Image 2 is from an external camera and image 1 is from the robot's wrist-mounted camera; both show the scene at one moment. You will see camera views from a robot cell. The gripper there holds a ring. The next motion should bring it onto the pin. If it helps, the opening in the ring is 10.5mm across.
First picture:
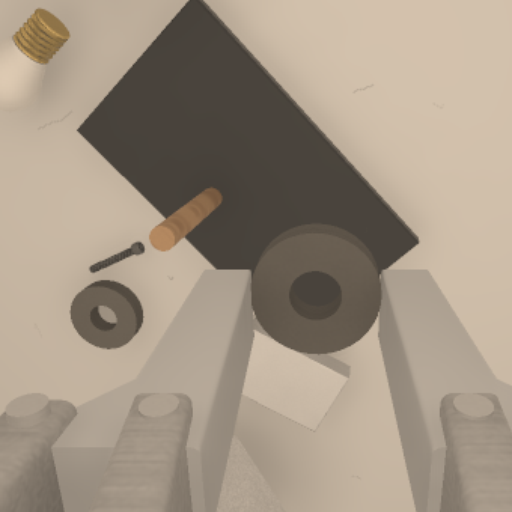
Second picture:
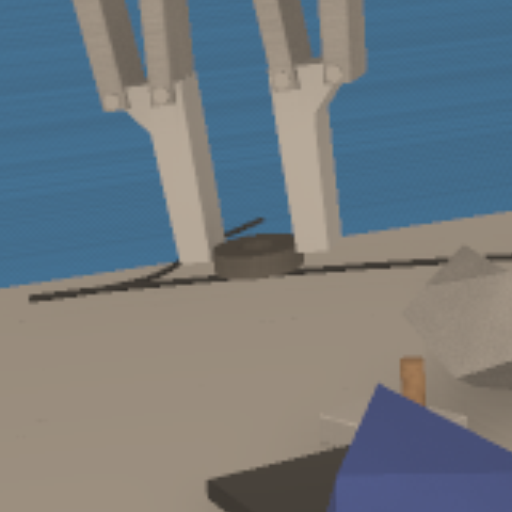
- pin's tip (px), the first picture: (162, 238)
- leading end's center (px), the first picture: (317, 283)
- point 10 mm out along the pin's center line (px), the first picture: (147, 251)
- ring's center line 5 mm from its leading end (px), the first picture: (316, 292)
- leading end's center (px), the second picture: (259, 267)
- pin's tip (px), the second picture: (412, 359)
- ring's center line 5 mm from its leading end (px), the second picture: (257, 250)
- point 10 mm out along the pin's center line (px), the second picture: (410, 326)
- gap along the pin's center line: 26.8 mm
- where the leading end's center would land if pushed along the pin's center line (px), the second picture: (265, 355)
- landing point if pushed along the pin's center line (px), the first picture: (328, 243)

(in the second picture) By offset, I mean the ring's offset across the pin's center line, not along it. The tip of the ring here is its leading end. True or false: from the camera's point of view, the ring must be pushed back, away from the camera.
False

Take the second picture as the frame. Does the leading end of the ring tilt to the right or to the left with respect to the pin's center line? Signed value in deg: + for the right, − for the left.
3

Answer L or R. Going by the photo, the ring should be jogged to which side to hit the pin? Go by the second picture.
R

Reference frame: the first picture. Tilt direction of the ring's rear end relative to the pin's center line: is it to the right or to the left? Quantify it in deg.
3 degrees right
